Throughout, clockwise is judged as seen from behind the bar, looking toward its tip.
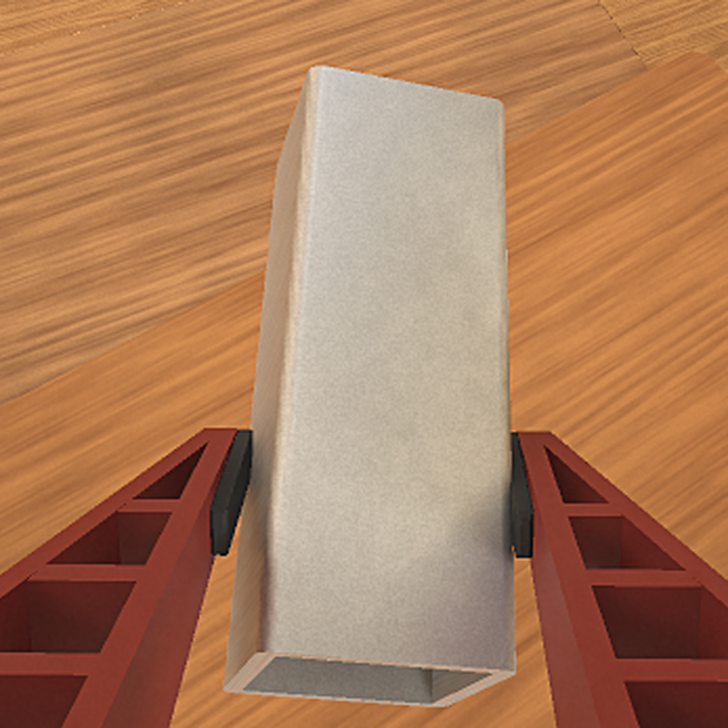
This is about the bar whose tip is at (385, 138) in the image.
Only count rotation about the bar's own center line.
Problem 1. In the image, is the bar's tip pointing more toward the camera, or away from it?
Away

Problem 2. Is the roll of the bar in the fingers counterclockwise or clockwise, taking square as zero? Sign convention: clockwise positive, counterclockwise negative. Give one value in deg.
15
